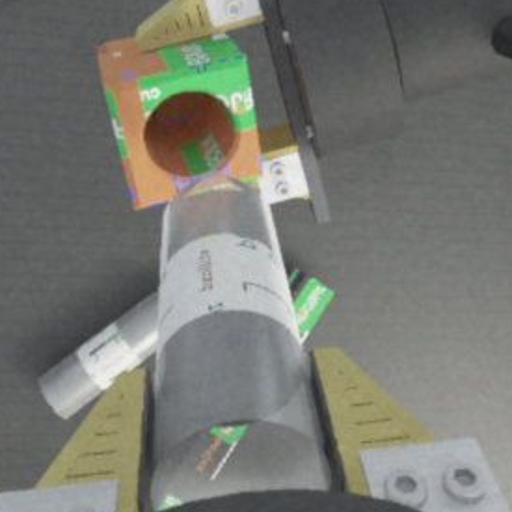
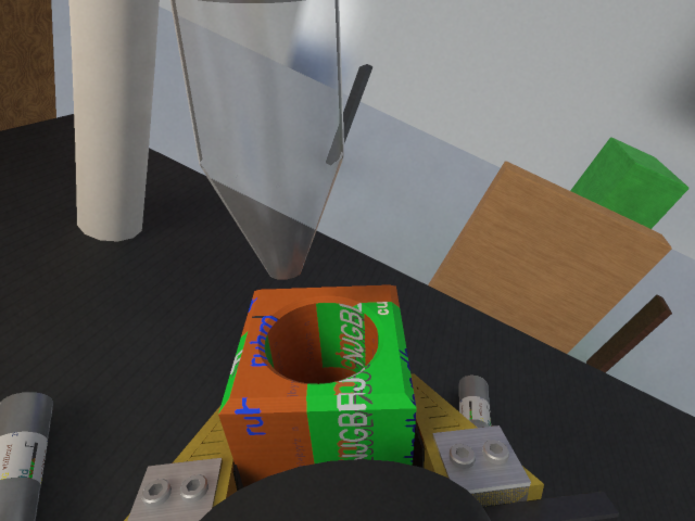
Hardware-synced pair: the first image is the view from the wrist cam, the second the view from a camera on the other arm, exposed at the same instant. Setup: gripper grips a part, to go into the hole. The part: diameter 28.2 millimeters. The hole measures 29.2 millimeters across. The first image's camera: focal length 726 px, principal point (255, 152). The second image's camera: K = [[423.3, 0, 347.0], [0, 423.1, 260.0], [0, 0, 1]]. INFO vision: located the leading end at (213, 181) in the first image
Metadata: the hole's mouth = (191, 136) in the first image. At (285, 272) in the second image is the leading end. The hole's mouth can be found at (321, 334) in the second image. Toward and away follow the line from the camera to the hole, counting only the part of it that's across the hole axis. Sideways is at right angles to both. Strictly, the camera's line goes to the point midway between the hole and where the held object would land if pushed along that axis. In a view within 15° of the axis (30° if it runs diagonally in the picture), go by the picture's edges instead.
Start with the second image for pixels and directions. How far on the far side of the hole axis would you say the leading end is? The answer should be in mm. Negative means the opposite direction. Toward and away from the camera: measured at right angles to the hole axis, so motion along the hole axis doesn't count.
-1
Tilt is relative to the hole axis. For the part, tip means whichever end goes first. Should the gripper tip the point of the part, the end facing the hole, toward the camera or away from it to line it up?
Away from it
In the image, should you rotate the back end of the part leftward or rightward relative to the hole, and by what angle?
Leftward, 2°
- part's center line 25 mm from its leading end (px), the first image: (217, 224)
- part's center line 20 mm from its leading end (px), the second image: (276, 184)
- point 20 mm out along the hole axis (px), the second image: (314, 270)
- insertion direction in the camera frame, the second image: [0.04, 0.83, 0.55]
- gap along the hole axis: 21 mm
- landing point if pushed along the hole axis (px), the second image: (295, 340)
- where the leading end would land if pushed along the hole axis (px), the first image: (200, 153)
